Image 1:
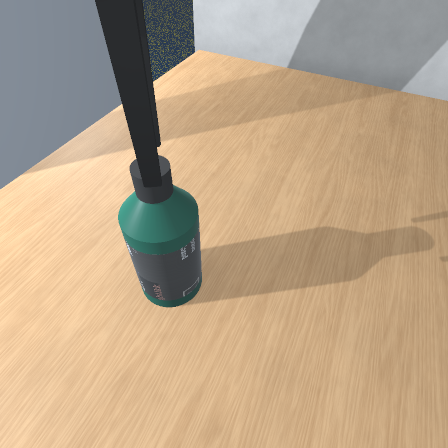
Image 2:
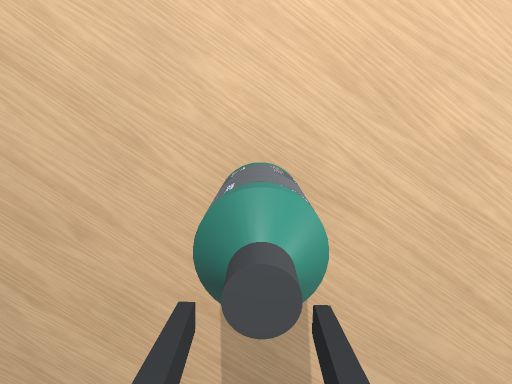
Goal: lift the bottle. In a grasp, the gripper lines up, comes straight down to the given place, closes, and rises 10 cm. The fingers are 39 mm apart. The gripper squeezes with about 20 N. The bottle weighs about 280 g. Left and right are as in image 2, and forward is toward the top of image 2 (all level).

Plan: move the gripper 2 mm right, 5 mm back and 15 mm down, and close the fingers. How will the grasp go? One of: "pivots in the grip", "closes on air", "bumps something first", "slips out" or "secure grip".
secure grip

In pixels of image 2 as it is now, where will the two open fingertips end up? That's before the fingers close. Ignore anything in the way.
(207, 306) and (311, 309)

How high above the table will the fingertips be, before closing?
141 mm

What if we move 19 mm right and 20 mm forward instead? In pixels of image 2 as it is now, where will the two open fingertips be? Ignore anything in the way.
(253, 259) and (374, 262)

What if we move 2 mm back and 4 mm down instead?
(197, 315) and (310, 317)
